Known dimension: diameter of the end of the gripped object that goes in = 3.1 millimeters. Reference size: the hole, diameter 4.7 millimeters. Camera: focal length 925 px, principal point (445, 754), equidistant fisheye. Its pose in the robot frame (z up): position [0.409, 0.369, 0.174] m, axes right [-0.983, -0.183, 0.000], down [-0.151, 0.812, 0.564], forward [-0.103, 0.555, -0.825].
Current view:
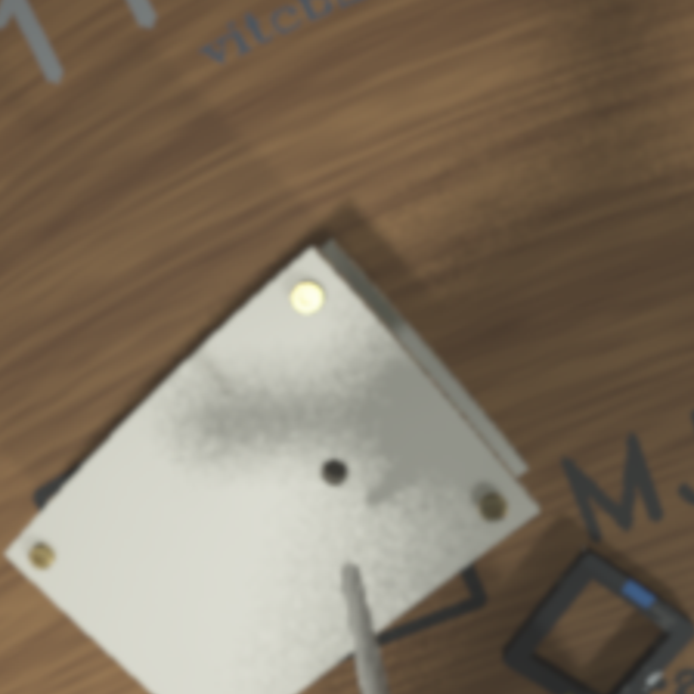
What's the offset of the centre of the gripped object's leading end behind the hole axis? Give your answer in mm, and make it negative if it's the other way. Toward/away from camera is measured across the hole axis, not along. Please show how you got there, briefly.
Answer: Leading end at (347, 562), hole at (334, 472)
Gap along the axis ≈ 15.5 mm
Pushed straight in, it lands at (356, 526)
Its miss has a component of 45.7 px away from the viewer
Scale that way ≈ 5.71 px/mm
Offset = 45.7 / 5.71 = 8.0 mm
=> 8.0

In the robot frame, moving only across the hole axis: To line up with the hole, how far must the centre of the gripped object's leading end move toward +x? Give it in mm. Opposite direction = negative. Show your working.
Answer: Move to the right ≈ -6.1 mm, along [-0.99, 0.14, 0.00]
Move away from the viewer ≈ -8.0 mm, along [0.14, 0.99, 0.00]
x: -6.1 × -0.99 + -8.0 × 0.14 = 4.9 mm
=> 4.9

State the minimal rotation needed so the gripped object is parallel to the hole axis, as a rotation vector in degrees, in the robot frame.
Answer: [-3, 9, 0]

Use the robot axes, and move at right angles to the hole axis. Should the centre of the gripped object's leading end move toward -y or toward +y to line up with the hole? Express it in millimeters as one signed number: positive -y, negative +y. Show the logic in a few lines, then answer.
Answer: Move to the right ≈ -6.1 mm, along [-0.99, 0.14, 0.00]
Move away from the viewer ≈ -8.0 mm, along [0.14, 0.99, 0.00]
y: -6.1 × 0.14 + -8.0 × 0.99 = -8.8 mm
=> 8.8

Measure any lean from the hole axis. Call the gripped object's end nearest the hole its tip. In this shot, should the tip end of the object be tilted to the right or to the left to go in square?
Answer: It should be tilted to the right.

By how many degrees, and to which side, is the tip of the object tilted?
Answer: 9° to the left

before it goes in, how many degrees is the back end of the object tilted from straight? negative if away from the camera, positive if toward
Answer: +5°

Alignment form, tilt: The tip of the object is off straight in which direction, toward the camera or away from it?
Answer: The tip is off straight by 5° away from the camera.

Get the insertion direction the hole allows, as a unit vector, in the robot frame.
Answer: [0.00, 0.00, -1.00]
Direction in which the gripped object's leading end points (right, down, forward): [-0.17, -0.53, 0.83]
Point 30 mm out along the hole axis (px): (309, 538)
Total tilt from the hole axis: 10°
